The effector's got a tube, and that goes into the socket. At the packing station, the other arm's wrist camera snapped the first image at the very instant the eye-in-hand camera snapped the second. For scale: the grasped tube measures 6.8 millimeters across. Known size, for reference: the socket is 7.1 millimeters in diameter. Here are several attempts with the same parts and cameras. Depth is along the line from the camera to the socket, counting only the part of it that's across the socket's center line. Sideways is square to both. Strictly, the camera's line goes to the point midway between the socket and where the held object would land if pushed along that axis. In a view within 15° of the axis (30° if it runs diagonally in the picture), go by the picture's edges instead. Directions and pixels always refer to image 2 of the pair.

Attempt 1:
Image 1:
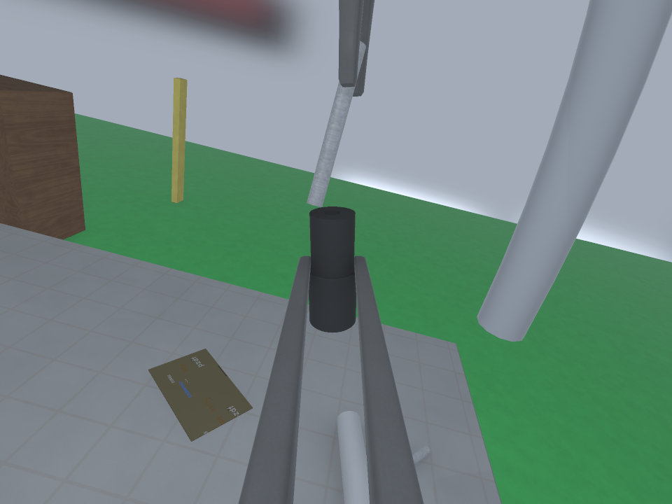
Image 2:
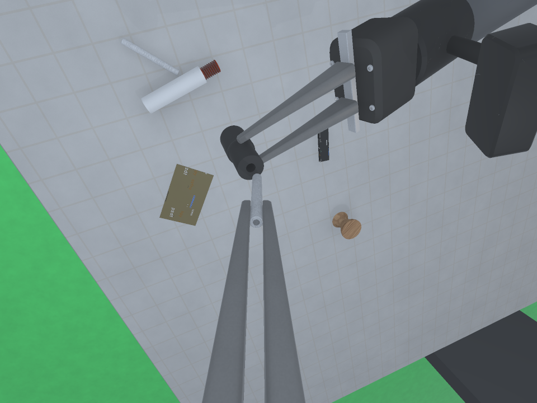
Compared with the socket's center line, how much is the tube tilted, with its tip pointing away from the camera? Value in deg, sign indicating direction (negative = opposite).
18
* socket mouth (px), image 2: [250, 167]

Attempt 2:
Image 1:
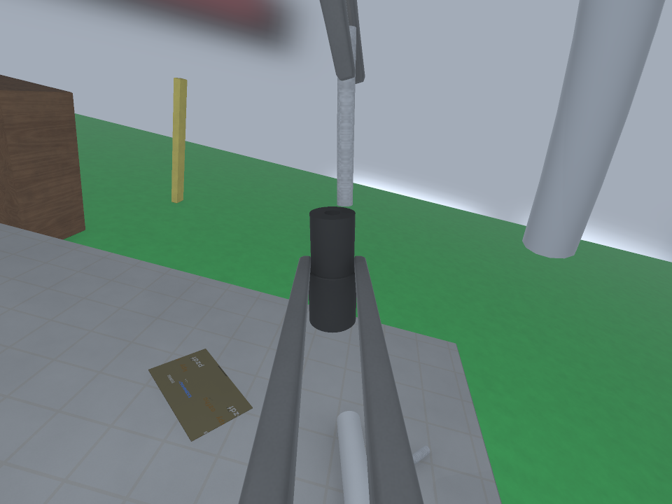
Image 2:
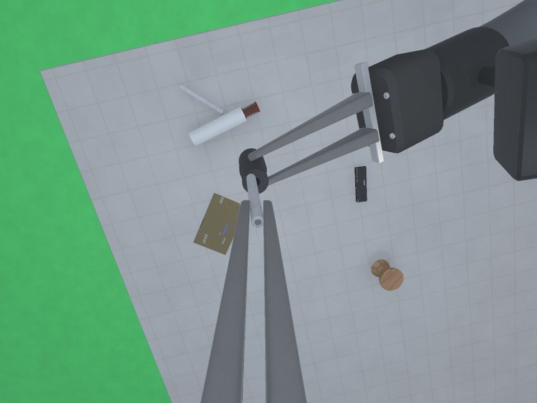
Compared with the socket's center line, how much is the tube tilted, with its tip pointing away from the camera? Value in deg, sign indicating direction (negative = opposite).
0
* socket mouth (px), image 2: [255, 182]

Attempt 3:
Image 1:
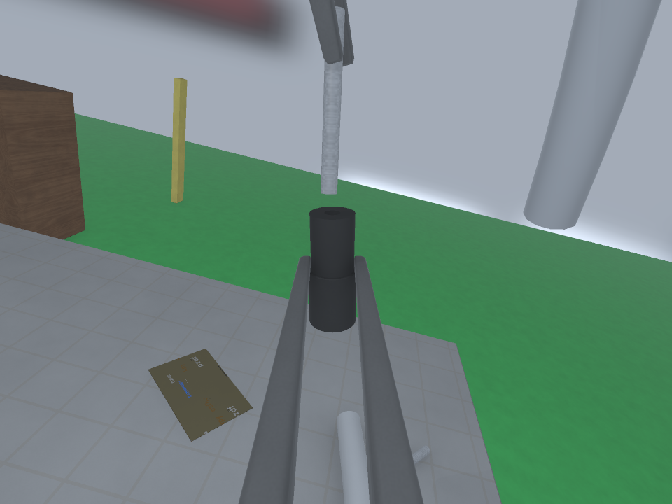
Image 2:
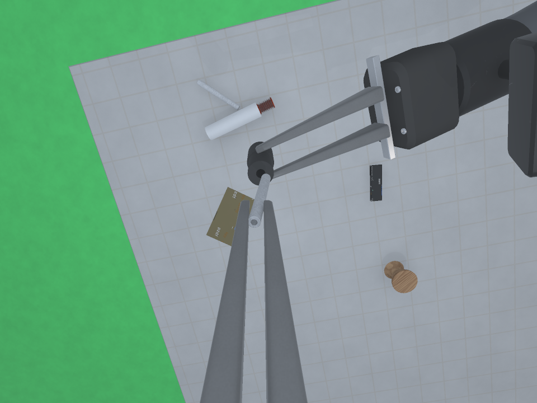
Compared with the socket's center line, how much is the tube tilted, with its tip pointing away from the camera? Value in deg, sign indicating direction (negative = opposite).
0
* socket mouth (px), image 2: [260, 173]
